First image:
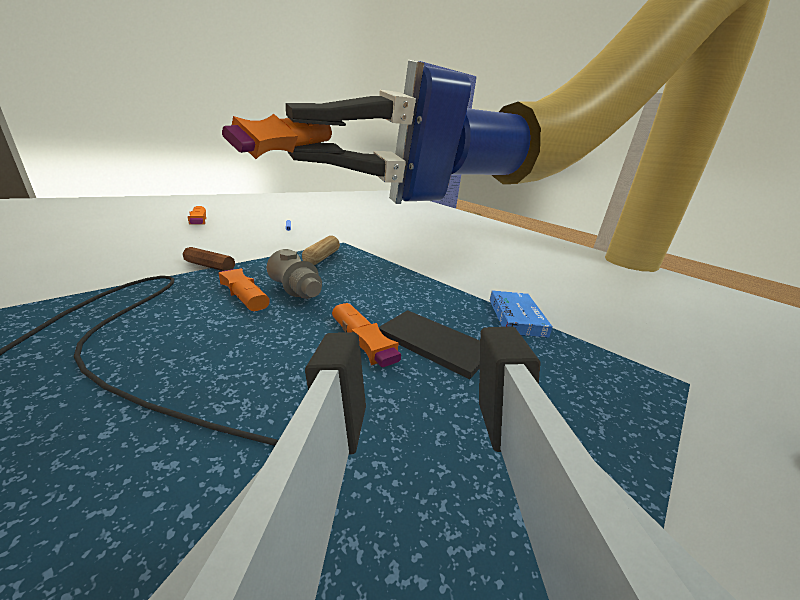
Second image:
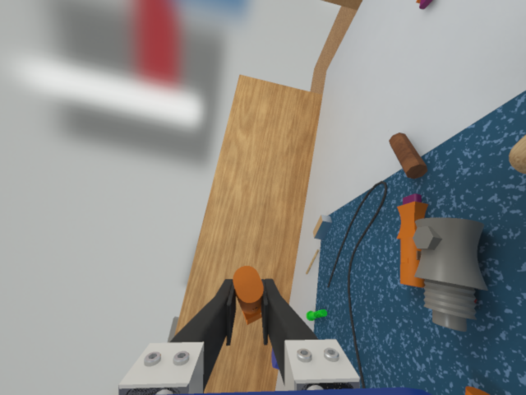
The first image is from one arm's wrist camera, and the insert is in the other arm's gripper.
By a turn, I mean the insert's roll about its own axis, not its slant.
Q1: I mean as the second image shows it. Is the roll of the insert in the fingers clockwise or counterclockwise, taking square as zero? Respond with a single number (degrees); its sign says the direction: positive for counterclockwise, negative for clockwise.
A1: 24
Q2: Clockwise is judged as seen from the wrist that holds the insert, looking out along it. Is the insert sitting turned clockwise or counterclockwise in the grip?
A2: Counterclockwise
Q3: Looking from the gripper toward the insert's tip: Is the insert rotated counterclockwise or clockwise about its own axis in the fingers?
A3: Counterclockwise
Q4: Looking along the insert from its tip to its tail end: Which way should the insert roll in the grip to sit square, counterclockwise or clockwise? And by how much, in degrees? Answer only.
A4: Counterclockwise, 24°
